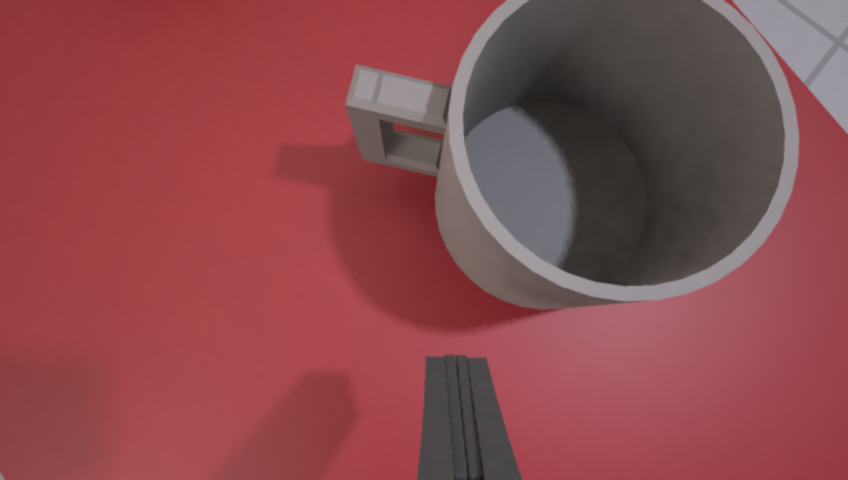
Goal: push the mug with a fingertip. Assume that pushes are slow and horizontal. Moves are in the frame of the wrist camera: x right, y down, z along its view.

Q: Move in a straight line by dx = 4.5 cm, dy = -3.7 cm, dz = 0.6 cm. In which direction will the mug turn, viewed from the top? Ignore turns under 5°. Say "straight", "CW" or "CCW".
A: CCW

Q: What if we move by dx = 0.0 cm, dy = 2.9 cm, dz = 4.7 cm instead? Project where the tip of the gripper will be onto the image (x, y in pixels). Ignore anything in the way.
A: (445, 435)

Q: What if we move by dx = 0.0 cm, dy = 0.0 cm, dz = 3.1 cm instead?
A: (448, 356)

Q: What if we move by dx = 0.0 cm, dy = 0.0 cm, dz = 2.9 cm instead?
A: (448, 358)

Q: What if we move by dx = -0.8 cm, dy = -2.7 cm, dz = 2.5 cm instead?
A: (421, 264)

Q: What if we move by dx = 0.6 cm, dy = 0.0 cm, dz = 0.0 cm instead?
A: (480, 384)

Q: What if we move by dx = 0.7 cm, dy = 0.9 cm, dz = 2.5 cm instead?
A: (474, 392)

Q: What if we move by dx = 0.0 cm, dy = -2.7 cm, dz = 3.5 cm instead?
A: (447, 263)

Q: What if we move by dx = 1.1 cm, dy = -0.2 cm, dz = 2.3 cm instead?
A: (488, 356)
